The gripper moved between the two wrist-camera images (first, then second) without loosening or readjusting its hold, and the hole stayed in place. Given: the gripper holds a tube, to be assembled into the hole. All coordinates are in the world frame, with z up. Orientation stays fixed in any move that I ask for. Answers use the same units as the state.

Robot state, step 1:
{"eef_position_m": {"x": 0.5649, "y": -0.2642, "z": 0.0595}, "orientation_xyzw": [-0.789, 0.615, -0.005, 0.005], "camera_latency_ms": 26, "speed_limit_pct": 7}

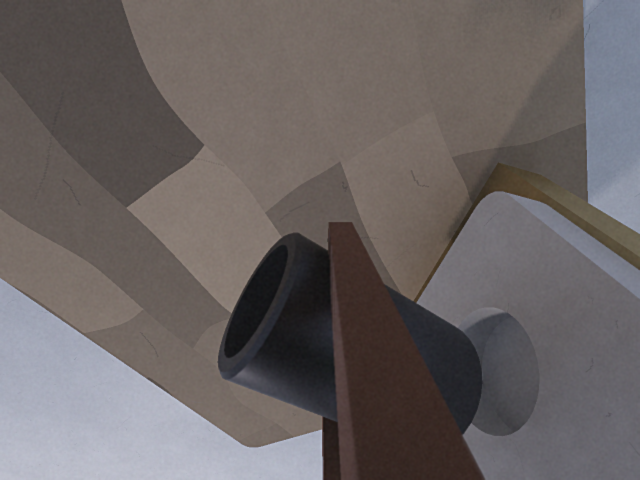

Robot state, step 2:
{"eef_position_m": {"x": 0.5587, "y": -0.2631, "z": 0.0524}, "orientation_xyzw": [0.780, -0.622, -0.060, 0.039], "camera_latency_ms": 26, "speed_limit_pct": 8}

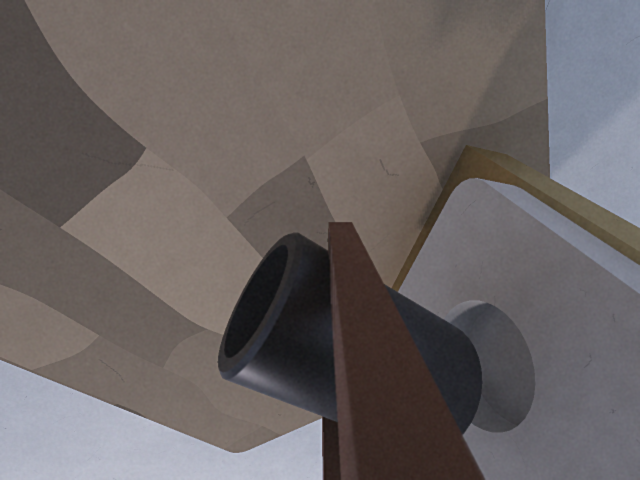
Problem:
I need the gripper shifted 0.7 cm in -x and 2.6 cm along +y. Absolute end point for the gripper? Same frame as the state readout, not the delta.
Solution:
{"x": 0.5517, "y": -0.2371, "z": 0.0524}
